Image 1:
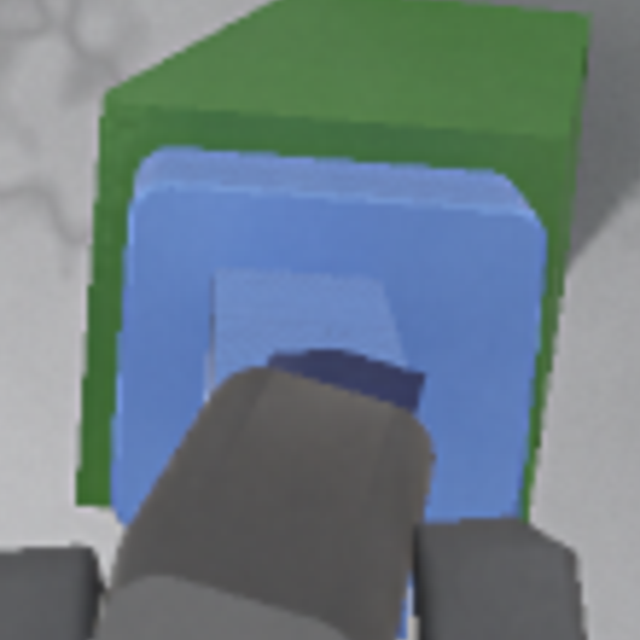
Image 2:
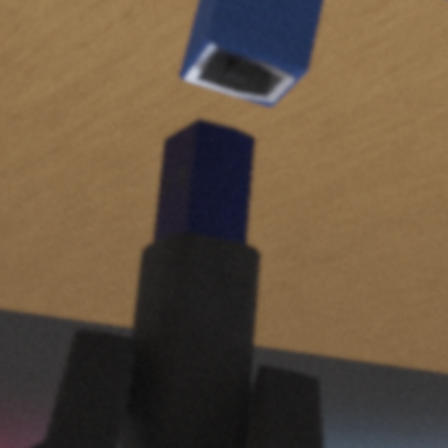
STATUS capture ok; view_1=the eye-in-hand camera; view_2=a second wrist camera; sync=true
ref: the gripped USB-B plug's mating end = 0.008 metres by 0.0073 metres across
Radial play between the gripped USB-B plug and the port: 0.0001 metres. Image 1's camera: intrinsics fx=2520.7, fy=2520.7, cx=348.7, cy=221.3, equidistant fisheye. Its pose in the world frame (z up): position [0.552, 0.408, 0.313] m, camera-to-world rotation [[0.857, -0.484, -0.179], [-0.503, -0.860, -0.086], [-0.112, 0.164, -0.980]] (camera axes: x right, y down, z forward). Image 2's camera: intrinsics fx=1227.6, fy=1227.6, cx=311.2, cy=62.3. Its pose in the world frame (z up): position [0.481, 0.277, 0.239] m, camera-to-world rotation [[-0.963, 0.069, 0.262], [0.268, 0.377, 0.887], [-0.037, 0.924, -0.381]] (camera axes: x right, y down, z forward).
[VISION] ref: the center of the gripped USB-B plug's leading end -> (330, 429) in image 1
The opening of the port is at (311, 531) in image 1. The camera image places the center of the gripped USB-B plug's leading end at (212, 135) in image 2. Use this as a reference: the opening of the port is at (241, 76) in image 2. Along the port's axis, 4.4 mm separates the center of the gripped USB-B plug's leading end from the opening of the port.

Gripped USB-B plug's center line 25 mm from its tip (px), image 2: (188, 380)
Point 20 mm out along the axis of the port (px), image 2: (195, 265)
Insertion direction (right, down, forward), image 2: [0.19, -0.88, 0.43]
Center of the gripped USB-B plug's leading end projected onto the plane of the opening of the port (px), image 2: (221, 96)
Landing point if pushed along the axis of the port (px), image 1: (326, 406)
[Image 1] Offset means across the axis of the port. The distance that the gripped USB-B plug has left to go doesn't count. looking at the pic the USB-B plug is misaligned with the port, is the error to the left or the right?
to the right
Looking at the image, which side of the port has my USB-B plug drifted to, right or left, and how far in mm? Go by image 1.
Right, 1.6 mm
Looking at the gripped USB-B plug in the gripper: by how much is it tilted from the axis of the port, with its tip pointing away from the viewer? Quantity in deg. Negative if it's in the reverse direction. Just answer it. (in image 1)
2
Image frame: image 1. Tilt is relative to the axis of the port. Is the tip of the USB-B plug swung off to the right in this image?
Yes.
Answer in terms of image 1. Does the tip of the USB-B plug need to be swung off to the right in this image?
No.
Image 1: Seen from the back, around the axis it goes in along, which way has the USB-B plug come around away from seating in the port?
Clockwise
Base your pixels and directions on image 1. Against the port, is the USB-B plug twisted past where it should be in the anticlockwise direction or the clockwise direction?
clockwise
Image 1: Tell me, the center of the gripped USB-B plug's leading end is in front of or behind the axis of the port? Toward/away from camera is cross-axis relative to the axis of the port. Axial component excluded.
In front
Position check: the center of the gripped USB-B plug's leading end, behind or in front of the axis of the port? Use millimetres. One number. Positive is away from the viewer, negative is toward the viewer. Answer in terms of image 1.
-6.3
